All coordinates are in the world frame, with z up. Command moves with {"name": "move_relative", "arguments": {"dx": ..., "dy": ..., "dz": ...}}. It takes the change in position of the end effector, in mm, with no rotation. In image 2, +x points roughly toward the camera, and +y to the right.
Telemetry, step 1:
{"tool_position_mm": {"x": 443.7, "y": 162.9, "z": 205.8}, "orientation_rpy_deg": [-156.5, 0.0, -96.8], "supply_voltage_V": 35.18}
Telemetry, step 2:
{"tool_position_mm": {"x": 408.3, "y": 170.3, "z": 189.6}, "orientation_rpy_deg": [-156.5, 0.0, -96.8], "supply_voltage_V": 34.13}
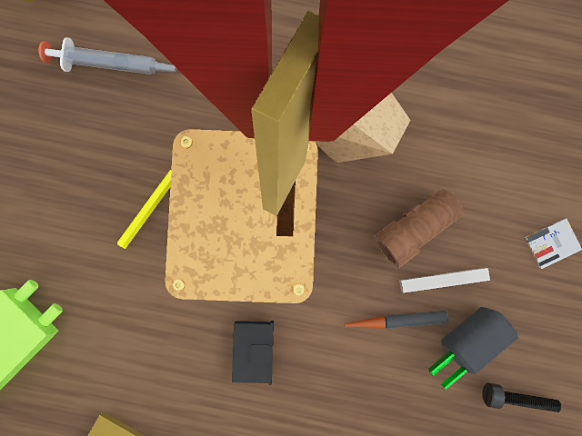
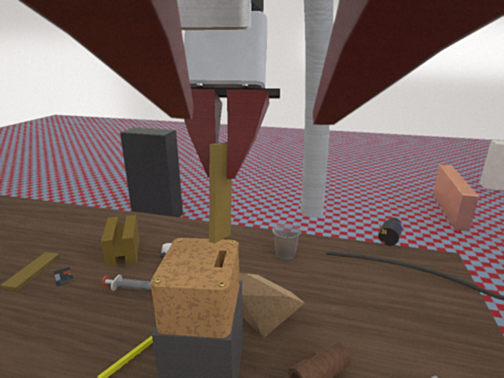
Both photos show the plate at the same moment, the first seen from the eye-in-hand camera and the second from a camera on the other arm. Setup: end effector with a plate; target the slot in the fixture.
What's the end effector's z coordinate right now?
189.6 mm
